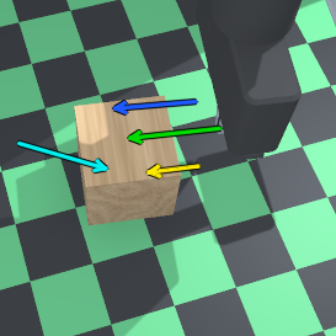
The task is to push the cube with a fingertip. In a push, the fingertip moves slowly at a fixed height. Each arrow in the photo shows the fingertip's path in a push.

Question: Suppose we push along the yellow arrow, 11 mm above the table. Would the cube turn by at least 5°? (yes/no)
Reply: no
